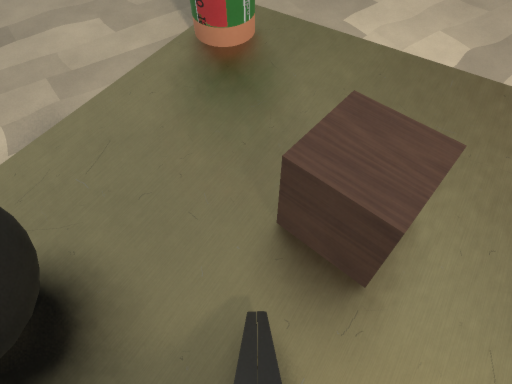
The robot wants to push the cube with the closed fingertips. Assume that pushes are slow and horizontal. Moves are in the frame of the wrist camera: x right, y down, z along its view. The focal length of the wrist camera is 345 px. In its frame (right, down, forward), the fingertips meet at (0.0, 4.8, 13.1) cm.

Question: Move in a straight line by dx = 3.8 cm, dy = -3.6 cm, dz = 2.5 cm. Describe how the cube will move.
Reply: It slides along with almost no turn.

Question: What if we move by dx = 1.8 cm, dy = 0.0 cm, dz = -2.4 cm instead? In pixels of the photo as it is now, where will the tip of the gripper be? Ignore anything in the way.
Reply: (316, 347)

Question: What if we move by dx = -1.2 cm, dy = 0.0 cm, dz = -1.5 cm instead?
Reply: (222, 334)

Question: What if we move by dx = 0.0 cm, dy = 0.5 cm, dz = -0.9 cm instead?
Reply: (257, 342)
